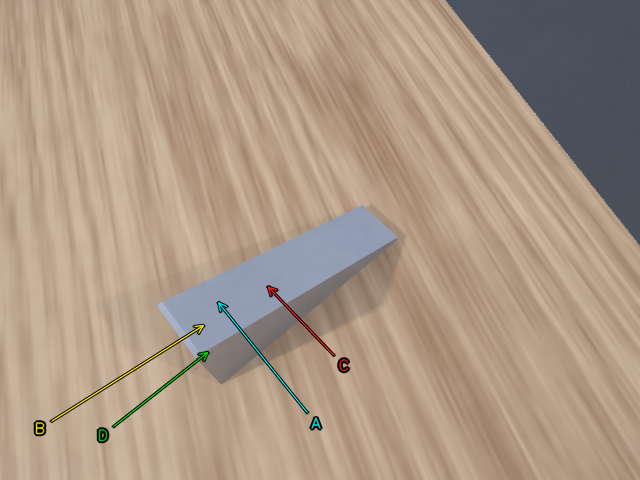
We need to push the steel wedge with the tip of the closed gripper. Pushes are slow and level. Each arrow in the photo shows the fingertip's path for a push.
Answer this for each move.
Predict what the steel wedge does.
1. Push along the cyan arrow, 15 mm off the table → It slides, and turns clockwise by about 30° (seen from above).
